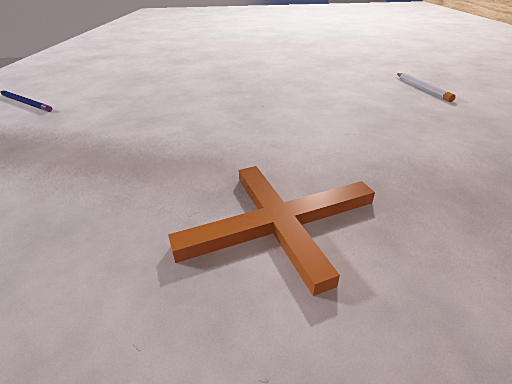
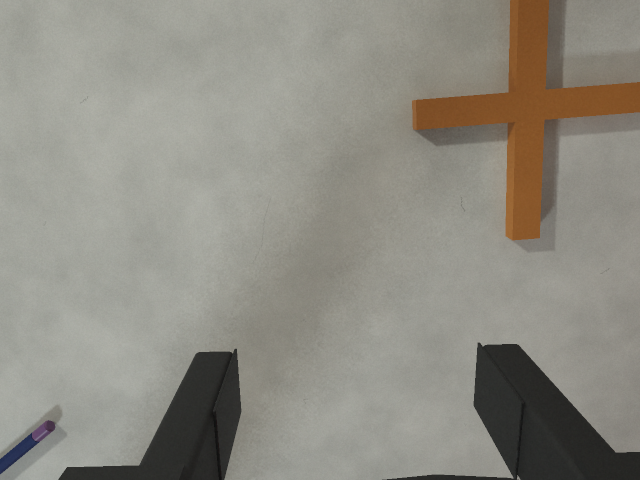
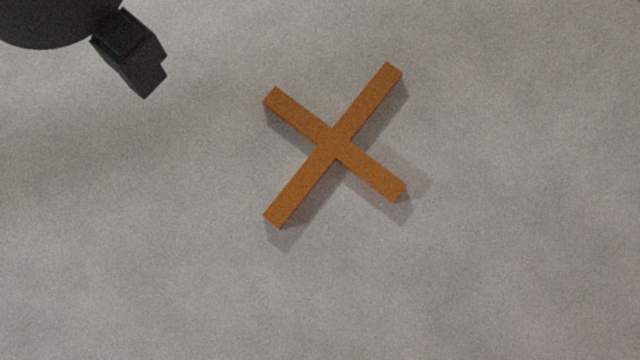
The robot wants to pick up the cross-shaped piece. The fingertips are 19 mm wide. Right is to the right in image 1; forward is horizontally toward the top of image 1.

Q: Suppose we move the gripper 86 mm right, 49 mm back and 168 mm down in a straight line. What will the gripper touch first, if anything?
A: The cross-shaped piece
